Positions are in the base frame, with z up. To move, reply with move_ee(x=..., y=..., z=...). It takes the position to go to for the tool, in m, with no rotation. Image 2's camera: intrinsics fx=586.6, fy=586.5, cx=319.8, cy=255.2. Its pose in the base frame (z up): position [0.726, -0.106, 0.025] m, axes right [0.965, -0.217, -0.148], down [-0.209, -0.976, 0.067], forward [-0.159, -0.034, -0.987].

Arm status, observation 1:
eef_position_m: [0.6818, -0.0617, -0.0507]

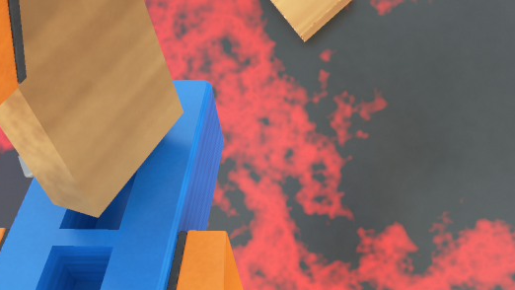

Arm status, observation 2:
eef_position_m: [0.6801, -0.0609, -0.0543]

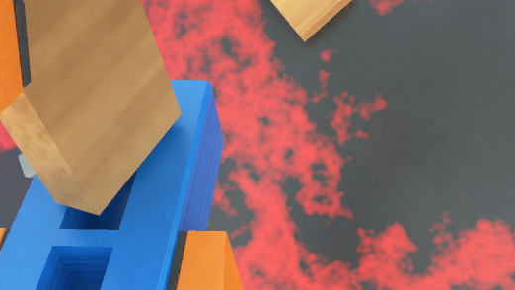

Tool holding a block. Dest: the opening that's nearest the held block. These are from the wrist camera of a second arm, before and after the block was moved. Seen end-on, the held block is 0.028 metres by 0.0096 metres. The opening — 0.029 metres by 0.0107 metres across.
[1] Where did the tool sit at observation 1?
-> [0.6818, -0.0617, -0.0507]
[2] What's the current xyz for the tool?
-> [0.6801, -0.0609, -0.0543]
